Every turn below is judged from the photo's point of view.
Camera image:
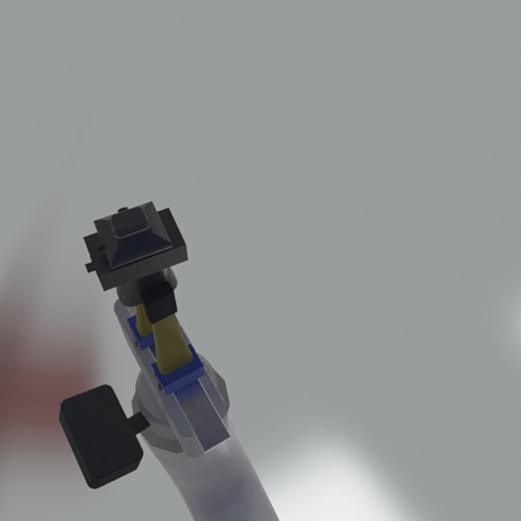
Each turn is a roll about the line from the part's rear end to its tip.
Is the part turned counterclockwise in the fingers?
No

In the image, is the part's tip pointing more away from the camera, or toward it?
Toward

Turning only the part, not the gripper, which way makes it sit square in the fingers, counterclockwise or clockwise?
Counterclockwise
